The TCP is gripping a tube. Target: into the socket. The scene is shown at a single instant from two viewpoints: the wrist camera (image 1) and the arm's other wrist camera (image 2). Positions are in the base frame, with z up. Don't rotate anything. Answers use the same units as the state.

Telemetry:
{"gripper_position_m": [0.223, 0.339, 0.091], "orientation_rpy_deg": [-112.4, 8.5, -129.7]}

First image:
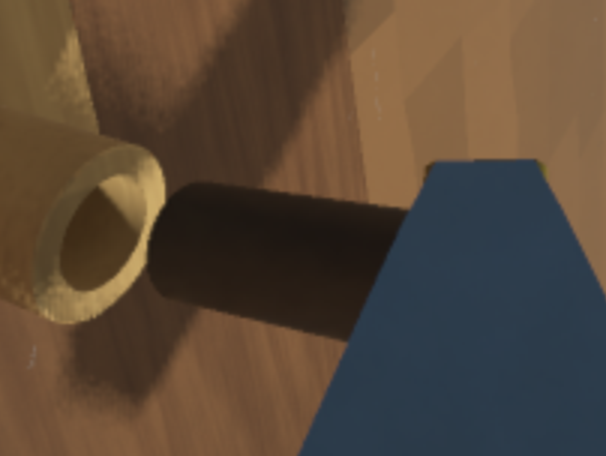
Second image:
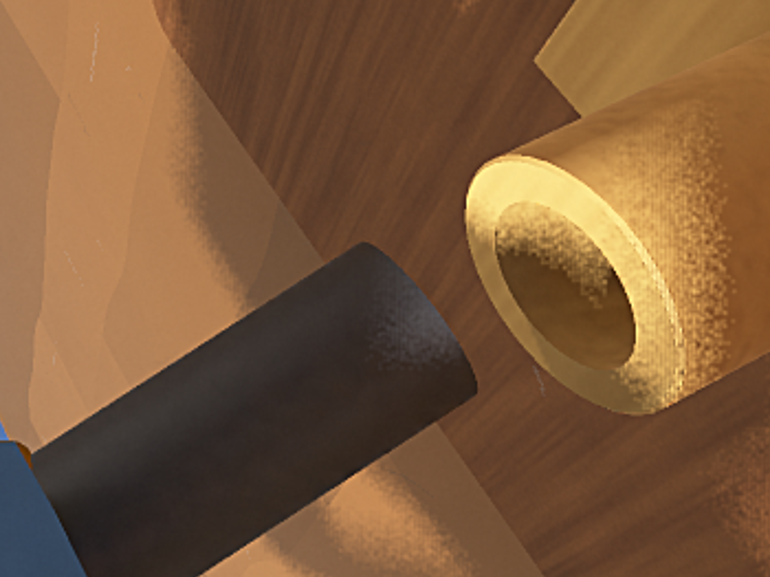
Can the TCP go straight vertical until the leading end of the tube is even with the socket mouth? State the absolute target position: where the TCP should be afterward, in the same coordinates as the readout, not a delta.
[0.223, 0.339, 0.079]
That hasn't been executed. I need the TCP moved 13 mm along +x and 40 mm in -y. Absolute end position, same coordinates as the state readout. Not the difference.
[0.236, 0.299, 0.091]
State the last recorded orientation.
[-112.4, 8.5, -129.7]
